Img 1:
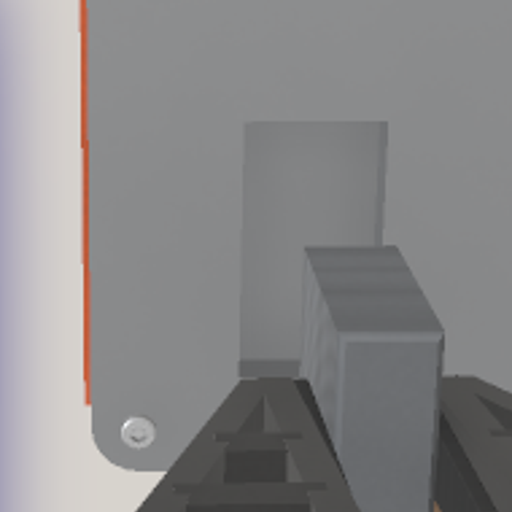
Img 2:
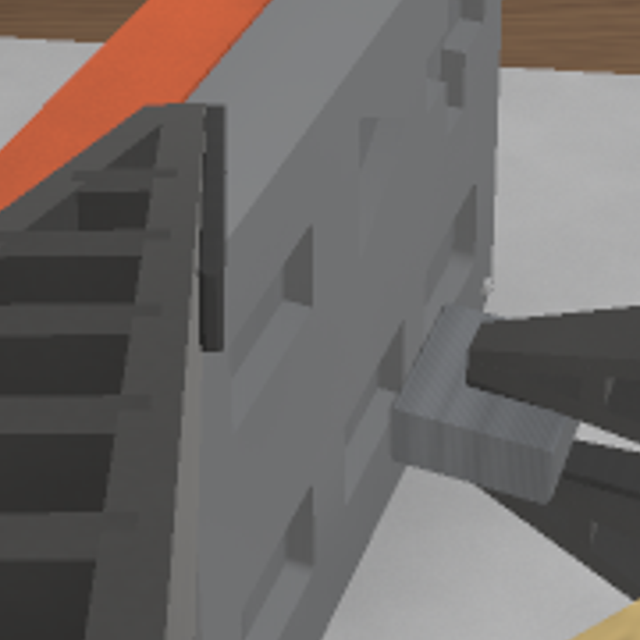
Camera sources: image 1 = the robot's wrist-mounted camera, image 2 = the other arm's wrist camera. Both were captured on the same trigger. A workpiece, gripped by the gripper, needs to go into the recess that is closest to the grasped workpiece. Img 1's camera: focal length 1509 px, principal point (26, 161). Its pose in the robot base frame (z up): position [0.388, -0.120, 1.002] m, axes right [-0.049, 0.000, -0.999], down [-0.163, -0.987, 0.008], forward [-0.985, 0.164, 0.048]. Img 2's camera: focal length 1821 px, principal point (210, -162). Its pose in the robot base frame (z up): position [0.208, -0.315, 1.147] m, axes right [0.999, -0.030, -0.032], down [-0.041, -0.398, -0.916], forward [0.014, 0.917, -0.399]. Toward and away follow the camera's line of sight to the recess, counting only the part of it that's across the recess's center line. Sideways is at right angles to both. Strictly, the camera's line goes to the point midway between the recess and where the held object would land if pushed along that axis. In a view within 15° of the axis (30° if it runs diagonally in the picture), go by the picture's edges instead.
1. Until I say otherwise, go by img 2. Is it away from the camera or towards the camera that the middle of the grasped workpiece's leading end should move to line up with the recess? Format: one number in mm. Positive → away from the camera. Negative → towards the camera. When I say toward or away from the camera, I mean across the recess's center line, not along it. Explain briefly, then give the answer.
Img 2: leading end at (416, 378), recess at (273, 325)
Img 1: leading end at (344, 356), recess at (311, 252)
Let g be the gap along the axis, d the offset away from img 2's camera, and s the offset downward in img 2
s ≈ 2.0 mm
In img 2 it looks 20.7 mm out along the axis: 0.95 g + 0.31 d = 20.7
In img 1 it looks -0.8 mm across the axis (right is positive): 0.89 d + 0.45 s = -0.8
Solving: g = 22.4 mm, d = -1.9 mm
=> 1.9
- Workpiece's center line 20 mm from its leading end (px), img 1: (381, 452)
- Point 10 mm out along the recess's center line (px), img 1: (324, 285)
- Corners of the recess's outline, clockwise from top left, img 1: (244, 122), (388, 120), (376, 376), (238, 377)
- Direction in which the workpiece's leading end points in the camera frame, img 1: [0.04, -0.29, 0.96]
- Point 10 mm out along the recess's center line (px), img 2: (338, 342)
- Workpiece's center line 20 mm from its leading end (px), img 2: (559, 416)
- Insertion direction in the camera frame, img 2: [-0.91, -0.14, 0.39]
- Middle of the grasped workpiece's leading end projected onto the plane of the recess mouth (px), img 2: (266, 338)
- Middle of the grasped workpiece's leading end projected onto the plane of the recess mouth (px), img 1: (313, 274)
